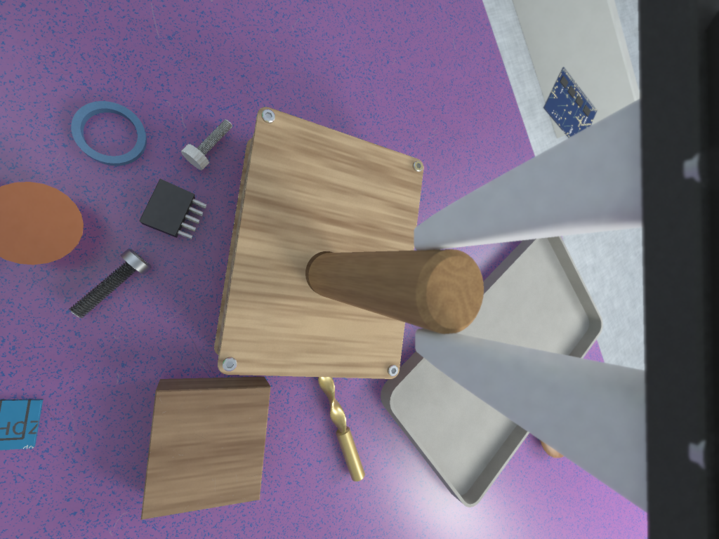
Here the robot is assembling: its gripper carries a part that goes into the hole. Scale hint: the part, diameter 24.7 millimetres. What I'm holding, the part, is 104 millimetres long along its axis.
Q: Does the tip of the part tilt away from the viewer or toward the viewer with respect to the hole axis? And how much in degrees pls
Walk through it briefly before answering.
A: Tip at (328, 275)
50 mm back along its center line: (369, 280)
If it were straight, that would be at (369, 274)
The difference has a component of 0.5 px away from the viewer
At about 2.1 px/mm, that's 0.5 / 2.1 = 0.2 mm
Its tail end leans asin(0.2 / 50) = 0° that way
So: 0°
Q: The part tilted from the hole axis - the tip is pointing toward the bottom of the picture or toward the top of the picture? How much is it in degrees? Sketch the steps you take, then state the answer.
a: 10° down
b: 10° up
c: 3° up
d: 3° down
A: Tip at (328, 275)
50 mm back along its center line: (369, 280)
If it were straight, that would be at (369, 274)
The difference has a component of 6.5 px toward the bottom of the picture
At about 2.35 px/mm, that's 6.5 / 2.35 = 2.8 mm
Its tail end leans asin(2.8 / 50) = 3° that way, so its tip points toward the top of the picture
So: c
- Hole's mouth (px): (327, 273)
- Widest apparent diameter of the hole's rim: 45 px
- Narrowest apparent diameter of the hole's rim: 42 px
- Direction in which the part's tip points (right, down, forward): [-0.42, -0.04, 0.91]
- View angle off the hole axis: 20°
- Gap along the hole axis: 1.7 mm
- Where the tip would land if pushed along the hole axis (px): (327, 275)
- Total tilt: 3°
